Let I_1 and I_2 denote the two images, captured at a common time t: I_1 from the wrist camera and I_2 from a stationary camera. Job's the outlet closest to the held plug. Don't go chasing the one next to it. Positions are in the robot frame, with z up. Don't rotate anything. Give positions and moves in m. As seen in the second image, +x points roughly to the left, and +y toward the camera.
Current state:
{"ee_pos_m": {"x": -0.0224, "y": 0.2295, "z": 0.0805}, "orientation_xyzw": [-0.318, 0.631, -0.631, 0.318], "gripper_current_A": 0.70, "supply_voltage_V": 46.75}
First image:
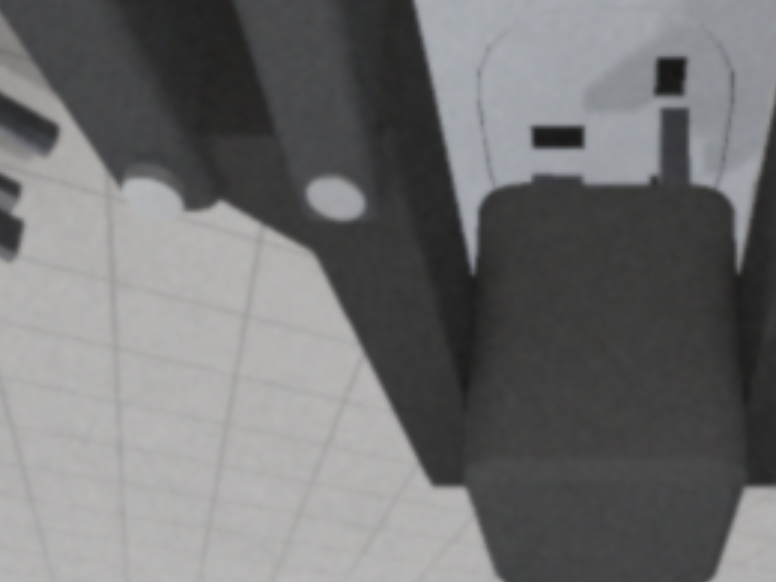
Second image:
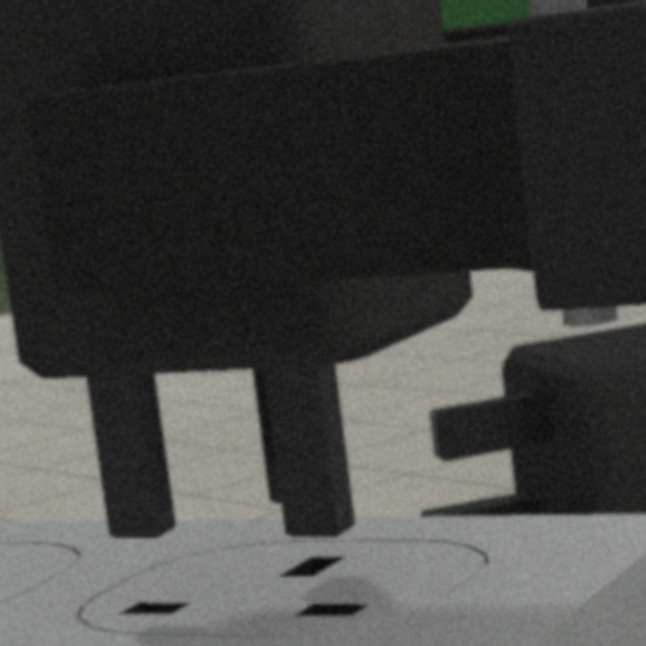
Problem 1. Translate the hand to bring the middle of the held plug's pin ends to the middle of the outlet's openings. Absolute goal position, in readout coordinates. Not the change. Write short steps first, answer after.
Now at {"x": -0.0224, "y": 0.2295, "z": 0.0805}
Move by {"x": -0.0001, "y": -0.0001, "z": -0.0084}
x: -0.0224 - 0.0001 = -0.0225
y: 0.2295 - 0.0001 = 0.2294
z: 0.0805 - 0.0084 = 0.0721
Answer: {"x": -0.0225, "y": 0.2294, "z": 0.0721}
